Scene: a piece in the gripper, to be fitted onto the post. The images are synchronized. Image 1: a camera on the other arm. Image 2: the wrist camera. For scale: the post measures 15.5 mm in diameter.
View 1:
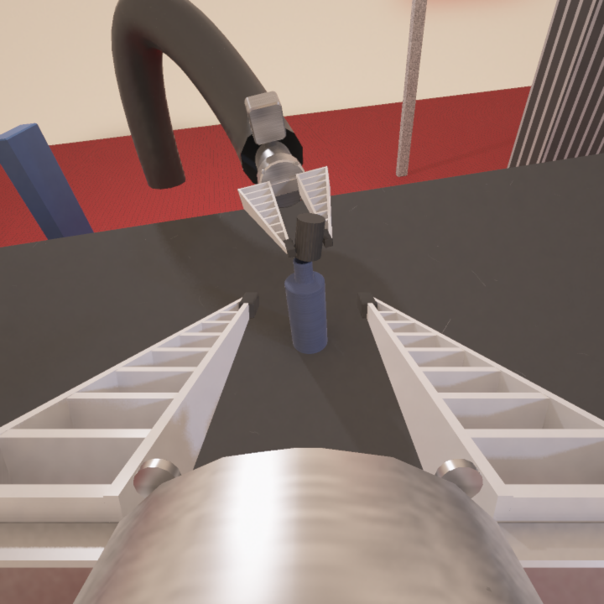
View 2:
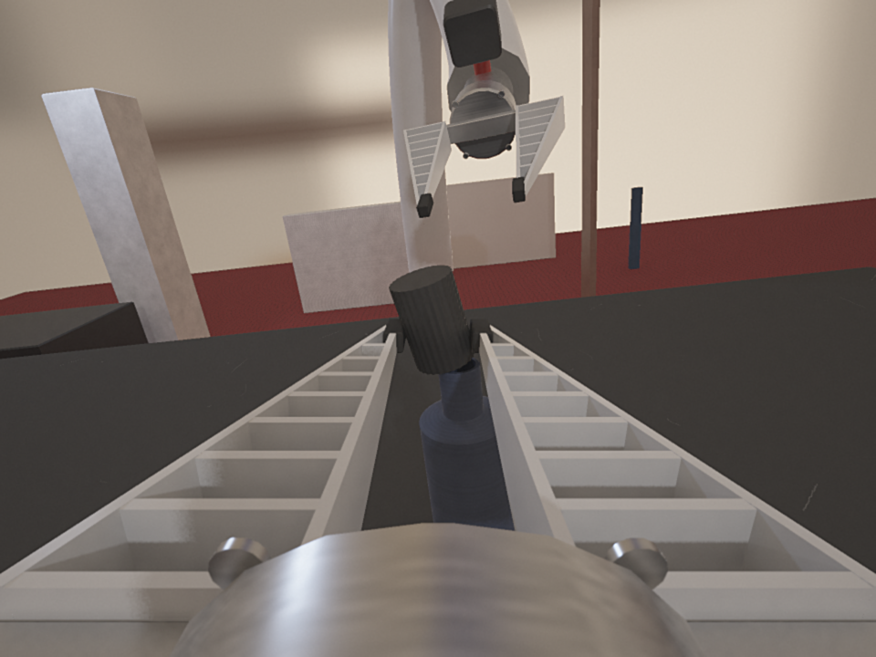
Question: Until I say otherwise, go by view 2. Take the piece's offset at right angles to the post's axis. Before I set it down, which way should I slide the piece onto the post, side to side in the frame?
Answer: Right
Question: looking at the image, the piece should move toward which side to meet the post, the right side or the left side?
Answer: the right side
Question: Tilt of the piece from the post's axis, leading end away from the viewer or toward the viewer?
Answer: Away
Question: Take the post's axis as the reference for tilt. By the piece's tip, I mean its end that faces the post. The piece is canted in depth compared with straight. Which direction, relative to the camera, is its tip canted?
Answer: Away from the camera
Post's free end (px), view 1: [302, 259]
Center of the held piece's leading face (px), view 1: [307, 255]
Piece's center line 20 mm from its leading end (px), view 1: [309, 232]
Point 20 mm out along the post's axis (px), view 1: [300, 237]
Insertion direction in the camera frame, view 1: [0.07, 0.77, 0.63]
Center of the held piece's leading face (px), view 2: [445, 357]
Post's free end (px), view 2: [458, 364]
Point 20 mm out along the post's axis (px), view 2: [453, 312]
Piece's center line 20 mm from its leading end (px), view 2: [429, 308]
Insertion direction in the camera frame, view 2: [0.11, 0.93, 0.35]
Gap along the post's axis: 3 mm
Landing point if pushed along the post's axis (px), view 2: [446, 365]
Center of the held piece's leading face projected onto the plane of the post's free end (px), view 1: [307, 258]
